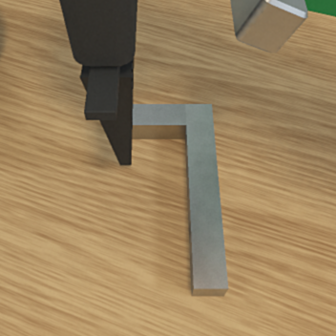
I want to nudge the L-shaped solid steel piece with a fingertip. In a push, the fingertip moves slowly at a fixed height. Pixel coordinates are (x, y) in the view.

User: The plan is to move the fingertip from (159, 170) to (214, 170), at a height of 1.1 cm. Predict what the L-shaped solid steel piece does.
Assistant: It slides along with almost no turn.
